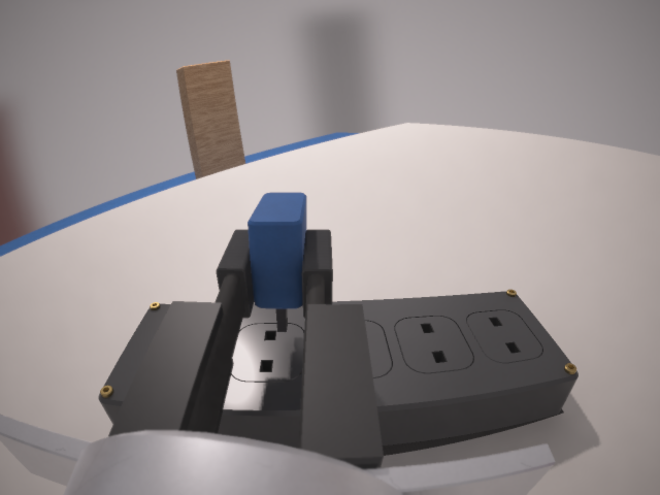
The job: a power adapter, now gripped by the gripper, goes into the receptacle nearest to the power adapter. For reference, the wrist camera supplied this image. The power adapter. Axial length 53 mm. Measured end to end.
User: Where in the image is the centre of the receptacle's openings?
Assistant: x=268, y=349
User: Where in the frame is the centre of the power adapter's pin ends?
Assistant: x=284, y=315
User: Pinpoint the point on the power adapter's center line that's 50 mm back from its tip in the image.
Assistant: x=280, y=211
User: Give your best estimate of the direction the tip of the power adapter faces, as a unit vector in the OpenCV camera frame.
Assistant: [-0.01, 0.92, 0.39]
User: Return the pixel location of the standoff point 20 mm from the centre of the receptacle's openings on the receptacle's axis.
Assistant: x=263, y=315
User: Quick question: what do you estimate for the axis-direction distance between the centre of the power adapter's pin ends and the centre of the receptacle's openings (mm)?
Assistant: 13.8 mm
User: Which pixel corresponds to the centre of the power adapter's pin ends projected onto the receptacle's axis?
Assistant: x=265, y=326
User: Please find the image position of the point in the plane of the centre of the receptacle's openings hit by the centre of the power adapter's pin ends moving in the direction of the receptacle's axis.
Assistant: x=287, y=338
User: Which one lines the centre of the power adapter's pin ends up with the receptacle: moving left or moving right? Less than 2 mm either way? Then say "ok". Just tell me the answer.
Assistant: left
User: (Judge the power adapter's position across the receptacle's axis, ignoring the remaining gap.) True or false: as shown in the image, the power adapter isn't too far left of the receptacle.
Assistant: True
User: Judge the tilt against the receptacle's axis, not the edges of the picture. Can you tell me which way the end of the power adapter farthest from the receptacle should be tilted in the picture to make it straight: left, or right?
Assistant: Left
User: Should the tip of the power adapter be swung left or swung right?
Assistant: It should be swung right.
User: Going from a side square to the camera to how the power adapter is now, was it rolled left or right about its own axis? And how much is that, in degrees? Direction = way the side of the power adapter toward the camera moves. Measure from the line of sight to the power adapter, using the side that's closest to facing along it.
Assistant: left, 7°
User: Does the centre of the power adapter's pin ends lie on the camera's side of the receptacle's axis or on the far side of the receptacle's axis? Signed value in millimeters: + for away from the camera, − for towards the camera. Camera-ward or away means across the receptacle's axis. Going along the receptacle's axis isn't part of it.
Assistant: 7.3
